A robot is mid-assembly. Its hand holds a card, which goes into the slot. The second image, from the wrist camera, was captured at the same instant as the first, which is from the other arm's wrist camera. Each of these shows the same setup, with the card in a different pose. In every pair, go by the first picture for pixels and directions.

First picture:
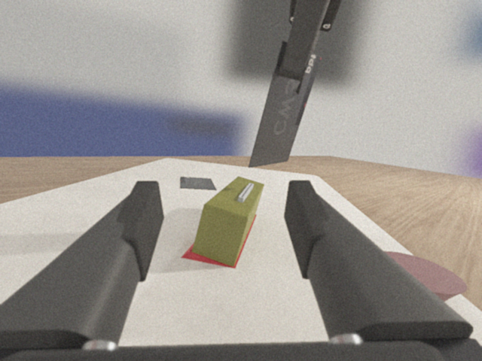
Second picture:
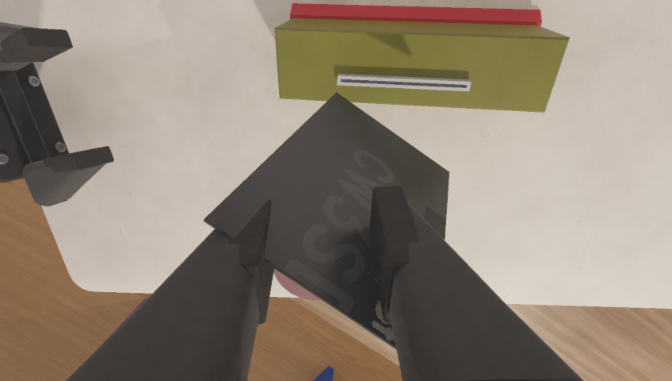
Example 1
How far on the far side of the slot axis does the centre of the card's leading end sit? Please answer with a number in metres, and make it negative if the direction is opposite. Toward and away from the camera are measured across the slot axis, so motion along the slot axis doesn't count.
-0.004
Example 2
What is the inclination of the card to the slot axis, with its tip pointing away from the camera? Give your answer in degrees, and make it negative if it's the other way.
9.9
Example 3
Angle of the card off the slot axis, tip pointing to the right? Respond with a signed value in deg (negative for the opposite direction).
0.6
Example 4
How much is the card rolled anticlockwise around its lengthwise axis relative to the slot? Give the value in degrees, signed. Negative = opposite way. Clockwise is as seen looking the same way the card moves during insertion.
-29.8
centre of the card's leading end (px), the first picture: [269, 164]
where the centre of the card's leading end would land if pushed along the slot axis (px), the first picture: [260, 194]

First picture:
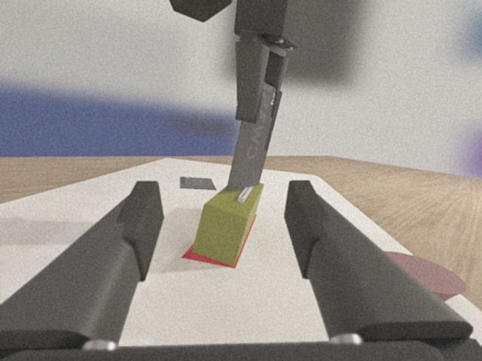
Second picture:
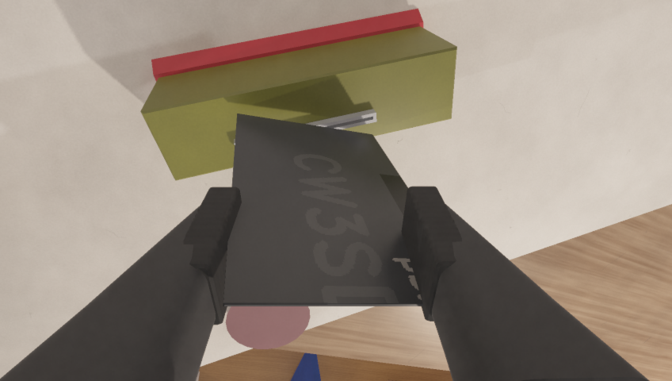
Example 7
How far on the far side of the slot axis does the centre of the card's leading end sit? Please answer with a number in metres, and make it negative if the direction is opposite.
0.001
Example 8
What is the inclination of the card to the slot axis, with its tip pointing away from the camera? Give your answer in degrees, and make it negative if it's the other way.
0.3
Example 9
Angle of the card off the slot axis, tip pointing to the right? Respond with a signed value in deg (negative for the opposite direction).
2.3
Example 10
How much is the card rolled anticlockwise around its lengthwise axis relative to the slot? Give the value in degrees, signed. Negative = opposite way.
-22.1
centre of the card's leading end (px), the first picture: [243, 187]
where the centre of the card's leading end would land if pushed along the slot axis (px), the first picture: [243, 188]

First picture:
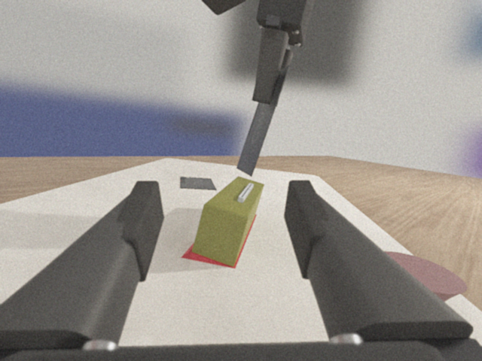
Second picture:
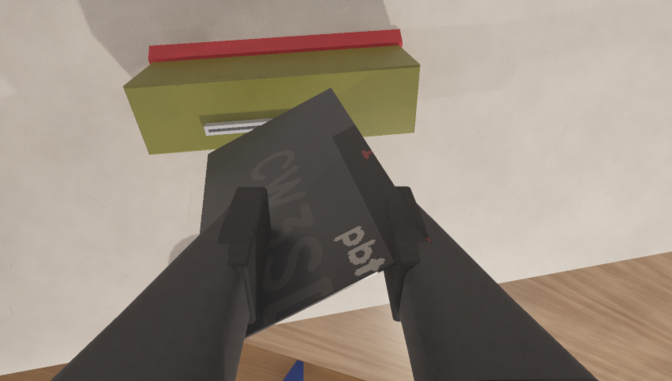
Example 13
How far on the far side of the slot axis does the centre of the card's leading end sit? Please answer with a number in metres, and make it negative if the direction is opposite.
0.001
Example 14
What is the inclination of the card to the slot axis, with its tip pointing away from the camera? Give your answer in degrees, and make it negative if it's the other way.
-7.5
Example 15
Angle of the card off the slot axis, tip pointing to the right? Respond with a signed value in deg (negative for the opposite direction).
-2.9
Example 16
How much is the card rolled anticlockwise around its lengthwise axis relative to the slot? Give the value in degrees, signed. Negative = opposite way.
22.0
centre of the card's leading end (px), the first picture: [243, 172]
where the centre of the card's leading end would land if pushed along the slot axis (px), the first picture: [238, 187]

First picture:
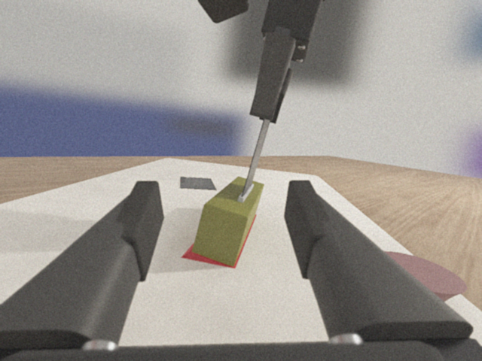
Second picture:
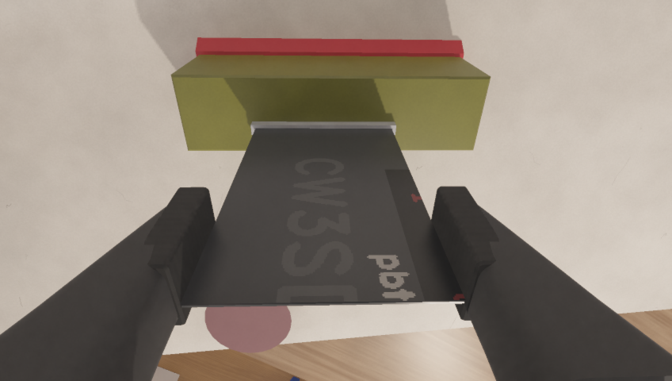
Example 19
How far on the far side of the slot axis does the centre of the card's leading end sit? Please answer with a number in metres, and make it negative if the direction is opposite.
0.000
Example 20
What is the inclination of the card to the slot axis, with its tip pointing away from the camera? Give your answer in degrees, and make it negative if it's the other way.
0.0
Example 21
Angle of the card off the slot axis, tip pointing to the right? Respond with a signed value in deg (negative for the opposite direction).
0.0
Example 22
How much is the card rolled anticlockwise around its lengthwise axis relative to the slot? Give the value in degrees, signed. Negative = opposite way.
0.0
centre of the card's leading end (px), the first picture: [247, 189]
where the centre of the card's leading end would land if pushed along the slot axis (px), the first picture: [247, 189]

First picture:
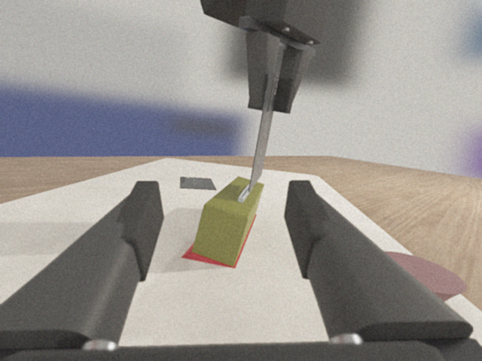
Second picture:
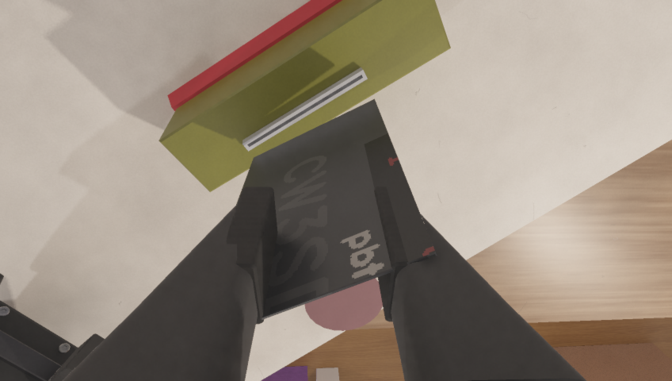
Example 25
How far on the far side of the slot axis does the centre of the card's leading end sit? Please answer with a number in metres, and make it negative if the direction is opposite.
0.000
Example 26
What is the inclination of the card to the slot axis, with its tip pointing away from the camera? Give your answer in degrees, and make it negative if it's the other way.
5.3
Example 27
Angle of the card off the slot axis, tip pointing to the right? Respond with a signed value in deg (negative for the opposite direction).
5.9
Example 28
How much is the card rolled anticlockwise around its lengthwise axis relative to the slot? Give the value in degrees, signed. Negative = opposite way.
-3.0
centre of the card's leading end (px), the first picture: [255, 183]
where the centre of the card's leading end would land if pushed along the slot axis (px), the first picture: [252, 191]
